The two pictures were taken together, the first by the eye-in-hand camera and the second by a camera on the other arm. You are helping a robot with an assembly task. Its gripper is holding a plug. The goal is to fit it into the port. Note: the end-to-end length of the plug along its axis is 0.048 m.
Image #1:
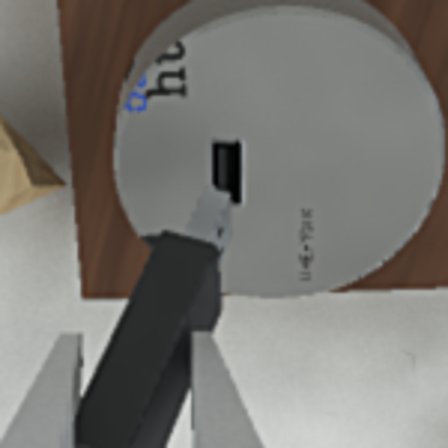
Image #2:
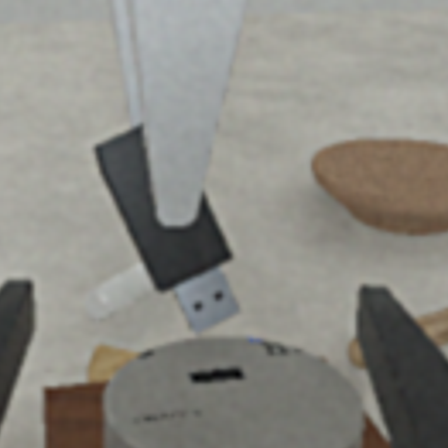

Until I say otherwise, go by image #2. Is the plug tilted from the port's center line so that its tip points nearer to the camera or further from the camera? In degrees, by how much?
nearer, 17°
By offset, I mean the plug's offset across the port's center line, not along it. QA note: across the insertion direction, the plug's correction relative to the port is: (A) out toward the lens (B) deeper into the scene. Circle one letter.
A
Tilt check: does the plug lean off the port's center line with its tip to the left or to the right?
right
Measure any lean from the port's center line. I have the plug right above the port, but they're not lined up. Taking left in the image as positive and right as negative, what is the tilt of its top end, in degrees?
27°
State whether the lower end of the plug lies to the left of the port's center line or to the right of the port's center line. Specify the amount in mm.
left, 1 mm
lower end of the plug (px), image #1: [219, 211]
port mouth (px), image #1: [227, 173]
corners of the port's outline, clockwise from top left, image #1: [211, 141], [241, 140], [242, 203], [213, 204]
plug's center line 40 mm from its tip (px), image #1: [125, 424]
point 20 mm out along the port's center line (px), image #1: [233, 233]
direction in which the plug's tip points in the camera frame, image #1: [0.36, -0.69, 0.62]
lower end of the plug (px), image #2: [216, 322]
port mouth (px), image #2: [217, 375]
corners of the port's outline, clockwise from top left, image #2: [187, 372], [239, 367], [246, 378], [193, 384]
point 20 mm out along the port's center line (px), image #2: [220, 299]
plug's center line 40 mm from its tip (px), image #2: [142, 163]
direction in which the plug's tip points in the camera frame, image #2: [0.42, 0.90, 0.12]
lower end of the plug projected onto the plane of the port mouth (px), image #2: [214, 371]
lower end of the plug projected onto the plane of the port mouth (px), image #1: [215, 173]
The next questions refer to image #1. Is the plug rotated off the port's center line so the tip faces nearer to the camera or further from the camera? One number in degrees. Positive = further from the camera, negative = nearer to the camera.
-21
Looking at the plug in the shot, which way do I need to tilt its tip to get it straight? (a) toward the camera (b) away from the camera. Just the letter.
b
